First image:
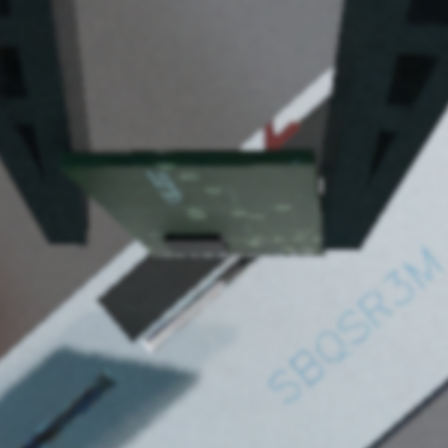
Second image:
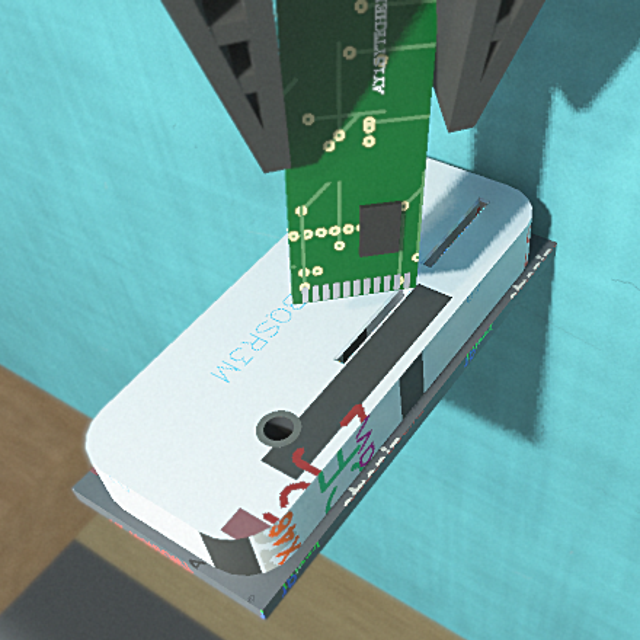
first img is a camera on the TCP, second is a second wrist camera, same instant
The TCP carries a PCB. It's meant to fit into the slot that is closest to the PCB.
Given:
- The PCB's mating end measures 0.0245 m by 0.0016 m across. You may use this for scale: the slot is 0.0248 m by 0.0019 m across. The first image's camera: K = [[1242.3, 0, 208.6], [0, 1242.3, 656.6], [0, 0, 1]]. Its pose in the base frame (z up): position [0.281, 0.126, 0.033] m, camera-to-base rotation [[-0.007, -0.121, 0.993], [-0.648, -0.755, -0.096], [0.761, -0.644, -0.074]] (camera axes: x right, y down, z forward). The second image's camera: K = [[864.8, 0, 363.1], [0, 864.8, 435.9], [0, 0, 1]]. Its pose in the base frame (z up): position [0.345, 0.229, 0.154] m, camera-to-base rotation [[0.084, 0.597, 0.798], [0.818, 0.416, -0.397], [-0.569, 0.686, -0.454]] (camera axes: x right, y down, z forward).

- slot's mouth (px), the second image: [374, 321]
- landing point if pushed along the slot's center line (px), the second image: [359, 337]
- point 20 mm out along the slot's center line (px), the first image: [211, 265]
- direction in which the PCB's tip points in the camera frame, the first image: [0.11, -0.17, 0.98]
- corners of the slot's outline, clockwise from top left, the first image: [144, 339], [269, 230], [277, 240], [152, 349]
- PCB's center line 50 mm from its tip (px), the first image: [197, 177]
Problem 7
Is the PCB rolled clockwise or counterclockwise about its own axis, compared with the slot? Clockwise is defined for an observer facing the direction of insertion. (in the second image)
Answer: clockwise
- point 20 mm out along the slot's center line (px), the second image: [366, 247]
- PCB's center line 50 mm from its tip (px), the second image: [357, 34]
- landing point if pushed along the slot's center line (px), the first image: [237, 267]
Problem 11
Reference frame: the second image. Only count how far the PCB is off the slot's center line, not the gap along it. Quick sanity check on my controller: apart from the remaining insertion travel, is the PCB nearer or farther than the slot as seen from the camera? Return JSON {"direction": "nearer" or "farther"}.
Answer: {"direction": "nearer"}
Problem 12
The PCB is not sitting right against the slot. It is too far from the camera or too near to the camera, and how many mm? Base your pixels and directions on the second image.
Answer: Too near to the camera, by 4 mm.
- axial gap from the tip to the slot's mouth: 0.012 m
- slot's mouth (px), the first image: [210, 290]
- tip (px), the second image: [354, 294]
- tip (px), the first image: [239, 251]
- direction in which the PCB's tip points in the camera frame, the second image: [-0.02, 0.66, 0.75]
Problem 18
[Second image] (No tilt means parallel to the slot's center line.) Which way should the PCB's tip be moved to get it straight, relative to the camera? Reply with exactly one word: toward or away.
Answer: away
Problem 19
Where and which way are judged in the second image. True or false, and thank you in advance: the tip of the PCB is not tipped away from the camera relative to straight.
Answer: True
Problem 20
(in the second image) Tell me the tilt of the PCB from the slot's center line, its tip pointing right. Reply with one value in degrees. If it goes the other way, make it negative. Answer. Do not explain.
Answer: -6.2
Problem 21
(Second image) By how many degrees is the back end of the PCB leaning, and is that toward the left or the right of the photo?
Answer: 6.2°, toward the right.
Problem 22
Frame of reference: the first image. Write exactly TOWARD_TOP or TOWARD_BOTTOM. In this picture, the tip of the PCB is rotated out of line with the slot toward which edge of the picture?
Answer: TOWARD_TOP
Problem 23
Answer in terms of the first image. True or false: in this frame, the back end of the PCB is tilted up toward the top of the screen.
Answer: False
